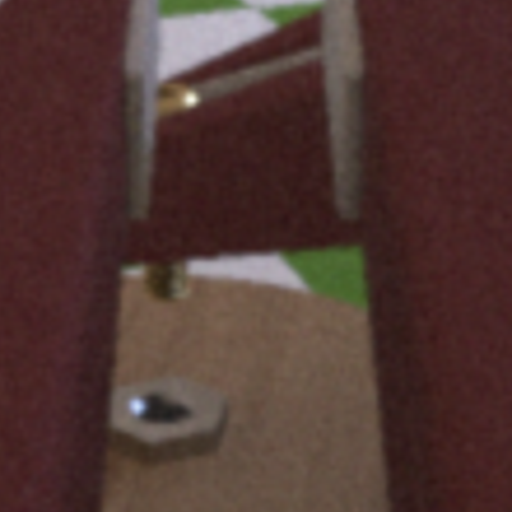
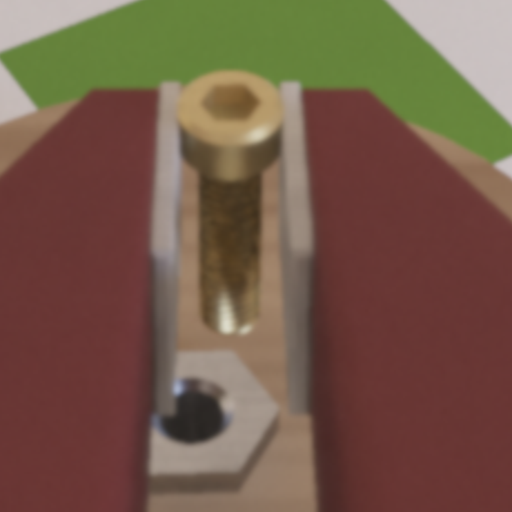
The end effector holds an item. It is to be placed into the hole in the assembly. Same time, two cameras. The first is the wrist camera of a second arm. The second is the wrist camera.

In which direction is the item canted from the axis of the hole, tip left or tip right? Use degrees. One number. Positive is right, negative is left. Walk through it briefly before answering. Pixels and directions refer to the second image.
Tip at (229, 313)
20 mm back along its center line: (230, 131)
If it were straight, that would be at (230, 131)
The difference has a component of 0.0 px right
At about 13.78 px/mm, that's 0.0 / 13.78 = 0.0 mm
Its top leans asin(0.0 / 20) = 0° that way
Final answer: 0
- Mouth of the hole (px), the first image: (164, 407)
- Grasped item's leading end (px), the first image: (166, 293)
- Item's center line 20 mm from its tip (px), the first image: (160, 119)
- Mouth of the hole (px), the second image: (191, 410)
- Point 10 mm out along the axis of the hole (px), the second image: (190, 332)
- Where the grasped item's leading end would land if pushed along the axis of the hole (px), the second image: (229, 408)
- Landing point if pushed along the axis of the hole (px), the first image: (169, 393)
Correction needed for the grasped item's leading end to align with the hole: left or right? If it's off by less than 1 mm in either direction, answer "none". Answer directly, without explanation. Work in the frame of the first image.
none
